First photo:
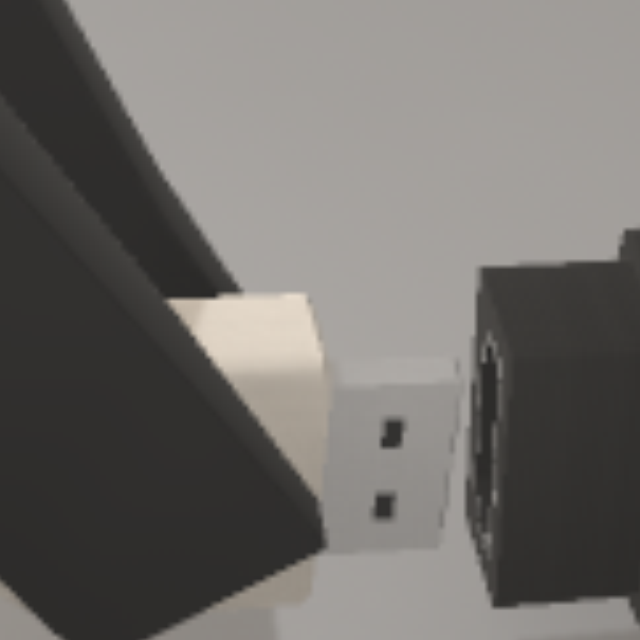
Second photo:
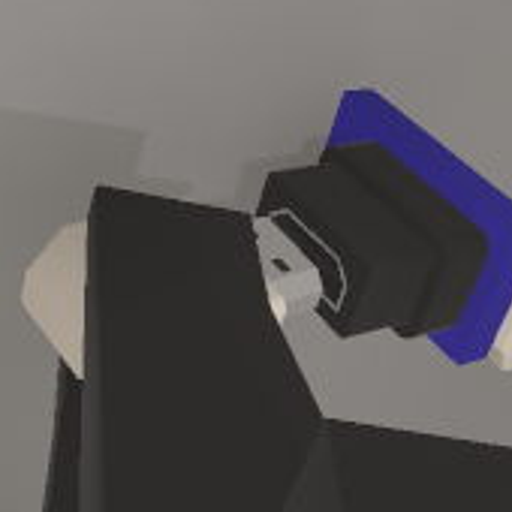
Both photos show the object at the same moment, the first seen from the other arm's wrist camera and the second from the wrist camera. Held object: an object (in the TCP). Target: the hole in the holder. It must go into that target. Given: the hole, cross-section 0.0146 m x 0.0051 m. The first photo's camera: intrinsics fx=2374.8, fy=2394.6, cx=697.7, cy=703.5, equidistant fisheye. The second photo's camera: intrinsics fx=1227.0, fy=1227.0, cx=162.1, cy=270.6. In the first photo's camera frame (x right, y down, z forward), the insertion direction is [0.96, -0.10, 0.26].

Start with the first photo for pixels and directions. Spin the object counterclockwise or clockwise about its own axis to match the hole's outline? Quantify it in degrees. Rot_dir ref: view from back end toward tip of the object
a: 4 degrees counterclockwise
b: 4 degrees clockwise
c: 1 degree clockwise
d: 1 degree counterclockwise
a
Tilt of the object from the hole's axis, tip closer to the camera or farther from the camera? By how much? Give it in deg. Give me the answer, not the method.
4 degrees farther
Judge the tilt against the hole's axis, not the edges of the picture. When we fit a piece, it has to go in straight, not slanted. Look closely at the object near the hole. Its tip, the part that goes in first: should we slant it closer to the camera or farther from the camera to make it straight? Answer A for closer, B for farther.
A
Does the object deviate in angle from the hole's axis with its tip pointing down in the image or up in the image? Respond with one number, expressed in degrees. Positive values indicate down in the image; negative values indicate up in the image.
1
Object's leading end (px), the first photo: (445, 445)
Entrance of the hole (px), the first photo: (486, 440)
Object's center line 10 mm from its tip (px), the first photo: (295, 453)
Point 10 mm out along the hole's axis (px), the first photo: (336, 451)
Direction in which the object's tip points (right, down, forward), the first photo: [0.94, -0.08, 0.32]
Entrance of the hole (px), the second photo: (305, 253)
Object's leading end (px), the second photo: (287, 255)
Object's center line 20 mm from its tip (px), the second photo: (150, 294)
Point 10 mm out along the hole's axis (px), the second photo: (239, 266)
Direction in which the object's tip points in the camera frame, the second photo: [0.81, -0.23, 0.54]
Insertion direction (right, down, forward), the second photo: [0.83, -0.16, 0.53]
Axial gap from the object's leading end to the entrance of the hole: 2.7 mm
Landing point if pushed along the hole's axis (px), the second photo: (304, 251)
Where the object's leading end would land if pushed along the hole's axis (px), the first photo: (486, 442)
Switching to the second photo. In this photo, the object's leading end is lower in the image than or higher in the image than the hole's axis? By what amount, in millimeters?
0.2 mm higher
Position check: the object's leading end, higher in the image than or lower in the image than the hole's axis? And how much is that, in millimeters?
0.2 mm higher
